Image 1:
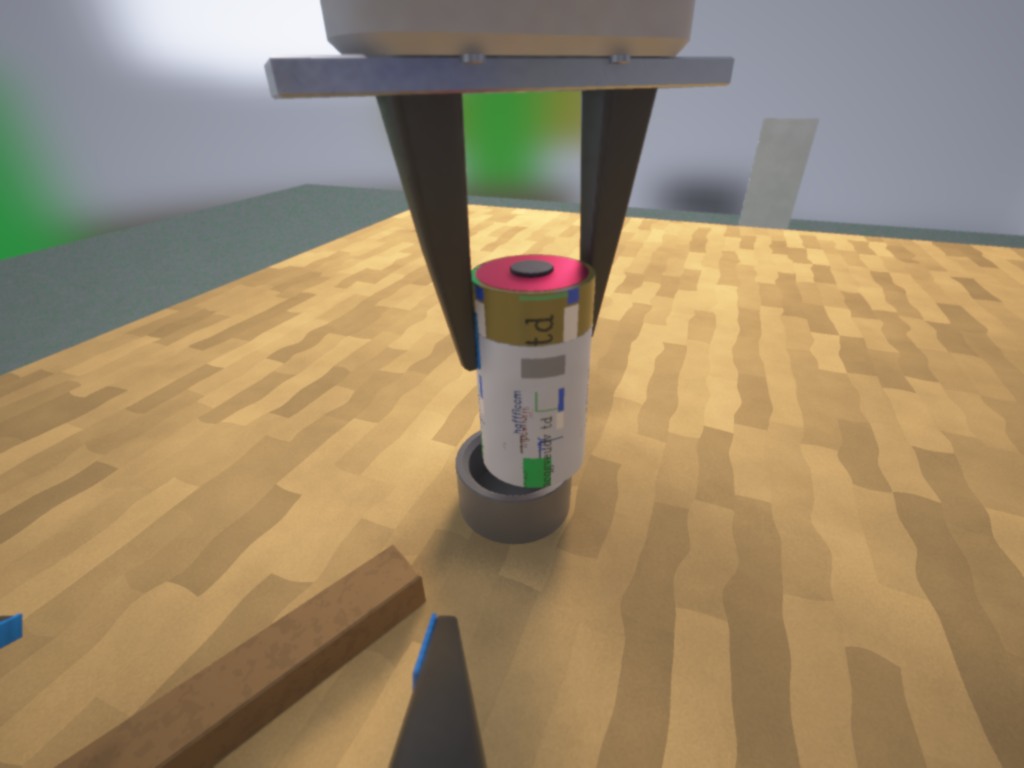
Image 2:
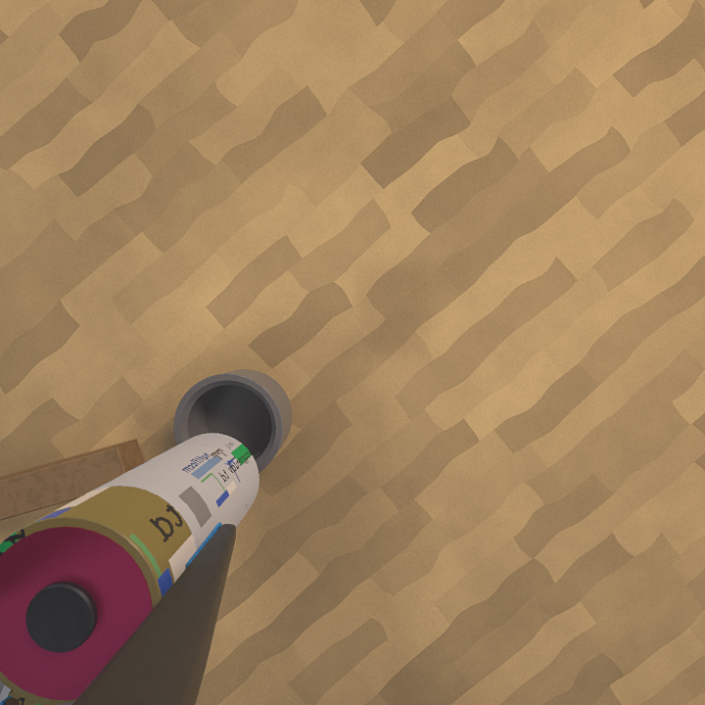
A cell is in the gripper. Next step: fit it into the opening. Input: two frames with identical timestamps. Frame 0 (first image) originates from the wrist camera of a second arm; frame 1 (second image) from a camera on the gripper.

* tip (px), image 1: (533, 452)
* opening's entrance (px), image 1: (514, 457)
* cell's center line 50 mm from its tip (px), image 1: (532, 310)
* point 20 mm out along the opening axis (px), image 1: (513, 413)
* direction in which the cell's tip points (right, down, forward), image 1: [0.03, 0.86, 0.50]
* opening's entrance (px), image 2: (227, 428)
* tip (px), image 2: (212, 479)
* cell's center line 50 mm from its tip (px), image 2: (111, 572)
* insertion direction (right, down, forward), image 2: [0.00, -0.03, 1.00]
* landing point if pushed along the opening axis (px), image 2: (227, 465)
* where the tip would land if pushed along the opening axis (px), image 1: (532, 483)
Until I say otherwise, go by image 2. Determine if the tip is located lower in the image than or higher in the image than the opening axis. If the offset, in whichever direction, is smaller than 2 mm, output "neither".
lower
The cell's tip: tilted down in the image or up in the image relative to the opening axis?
down
